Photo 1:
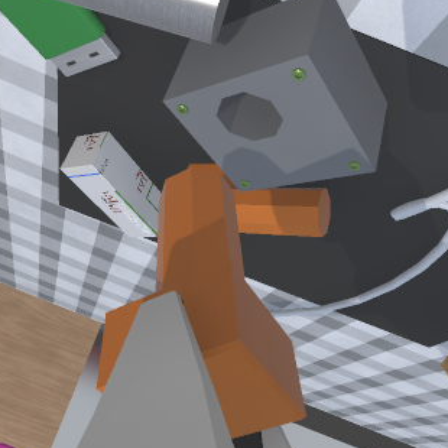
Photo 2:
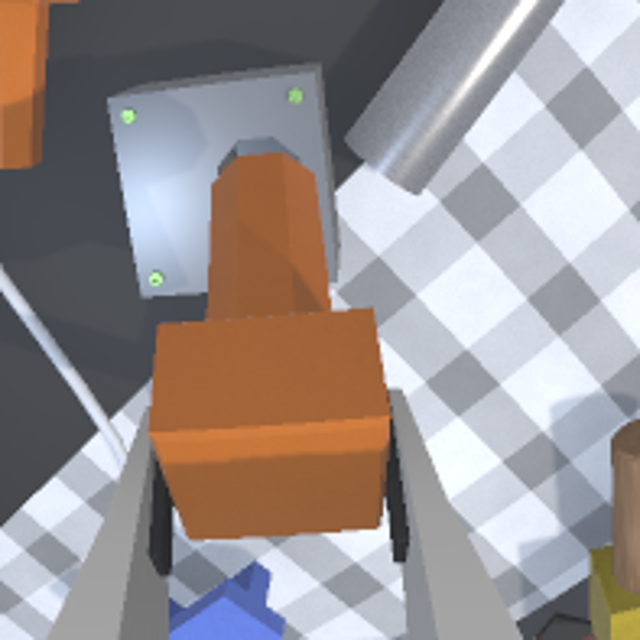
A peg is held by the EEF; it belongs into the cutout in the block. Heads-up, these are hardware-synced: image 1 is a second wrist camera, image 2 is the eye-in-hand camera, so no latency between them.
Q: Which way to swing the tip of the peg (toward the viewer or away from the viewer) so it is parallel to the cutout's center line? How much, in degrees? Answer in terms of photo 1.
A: Toward, 22°

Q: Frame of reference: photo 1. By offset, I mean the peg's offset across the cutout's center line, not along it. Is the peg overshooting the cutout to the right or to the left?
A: left

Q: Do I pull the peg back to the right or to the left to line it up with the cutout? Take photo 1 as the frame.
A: right

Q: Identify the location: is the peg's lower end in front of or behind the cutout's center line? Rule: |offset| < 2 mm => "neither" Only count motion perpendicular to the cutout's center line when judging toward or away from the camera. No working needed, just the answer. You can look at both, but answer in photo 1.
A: neither

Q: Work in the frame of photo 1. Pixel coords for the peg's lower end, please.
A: (196,197)

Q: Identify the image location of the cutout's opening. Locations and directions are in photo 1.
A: (249,117)

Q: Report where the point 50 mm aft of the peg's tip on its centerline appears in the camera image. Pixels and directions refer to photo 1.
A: (201,326)

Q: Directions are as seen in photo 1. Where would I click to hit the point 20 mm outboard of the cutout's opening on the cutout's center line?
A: (234,162)

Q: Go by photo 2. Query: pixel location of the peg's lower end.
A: (265,195)

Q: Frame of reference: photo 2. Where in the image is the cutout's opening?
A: (260,179)

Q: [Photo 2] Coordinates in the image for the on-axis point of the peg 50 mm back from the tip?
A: (273,381)

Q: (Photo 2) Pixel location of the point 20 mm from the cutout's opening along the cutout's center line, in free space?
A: (250,198)

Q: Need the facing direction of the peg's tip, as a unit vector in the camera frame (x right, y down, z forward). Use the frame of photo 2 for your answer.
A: [0.00, -0.67, 0.74]

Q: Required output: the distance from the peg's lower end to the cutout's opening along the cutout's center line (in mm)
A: 38 mm

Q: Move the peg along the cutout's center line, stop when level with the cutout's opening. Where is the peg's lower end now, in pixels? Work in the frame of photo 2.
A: (281,159)

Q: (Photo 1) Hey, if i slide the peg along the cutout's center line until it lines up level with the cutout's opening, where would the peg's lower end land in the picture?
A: (228,108)

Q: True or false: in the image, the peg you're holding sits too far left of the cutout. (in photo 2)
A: False
